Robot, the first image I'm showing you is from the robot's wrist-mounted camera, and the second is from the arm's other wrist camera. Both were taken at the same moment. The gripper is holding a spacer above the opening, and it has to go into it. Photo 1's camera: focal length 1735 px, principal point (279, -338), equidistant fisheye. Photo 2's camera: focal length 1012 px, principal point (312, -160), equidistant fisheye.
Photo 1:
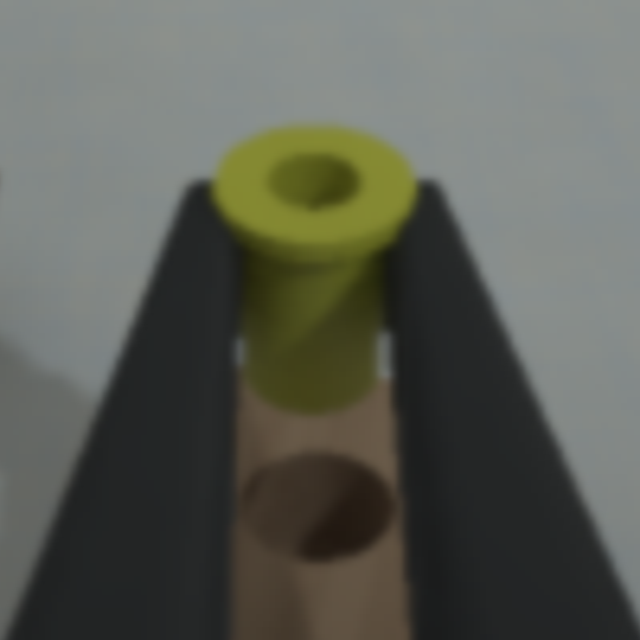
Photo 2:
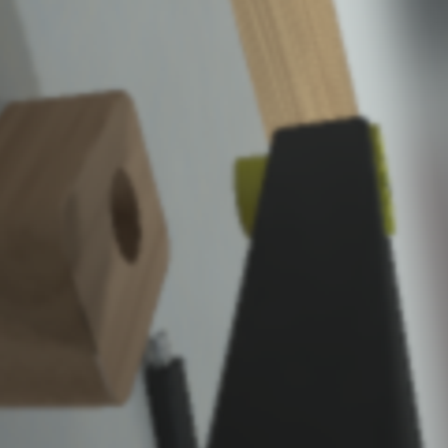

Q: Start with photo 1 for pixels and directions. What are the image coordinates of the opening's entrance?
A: (317, 505)
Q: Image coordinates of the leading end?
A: (311, 368)
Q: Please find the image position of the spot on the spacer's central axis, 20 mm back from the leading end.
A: (313, 201)
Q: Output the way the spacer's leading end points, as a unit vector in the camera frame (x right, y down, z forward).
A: [0.00, 0.94, 0.34]
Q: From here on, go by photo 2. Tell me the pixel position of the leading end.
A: (242, 198)
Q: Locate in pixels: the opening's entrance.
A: (126, 216)
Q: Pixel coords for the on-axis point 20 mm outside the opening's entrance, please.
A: (250, 203)
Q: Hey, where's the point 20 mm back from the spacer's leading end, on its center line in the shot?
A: (372, 180)
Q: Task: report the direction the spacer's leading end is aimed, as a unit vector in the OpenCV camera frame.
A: [-0.98, 0.17, 0.06]
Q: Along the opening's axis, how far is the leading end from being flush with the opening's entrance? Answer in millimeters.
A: 19 mm
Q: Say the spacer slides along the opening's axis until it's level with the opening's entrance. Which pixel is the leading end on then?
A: (125, 211)
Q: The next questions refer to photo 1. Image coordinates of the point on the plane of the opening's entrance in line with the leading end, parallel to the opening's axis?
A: (309, 502)
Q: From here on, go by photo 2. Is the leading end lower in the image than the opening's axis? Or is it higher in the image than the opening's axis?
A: higher
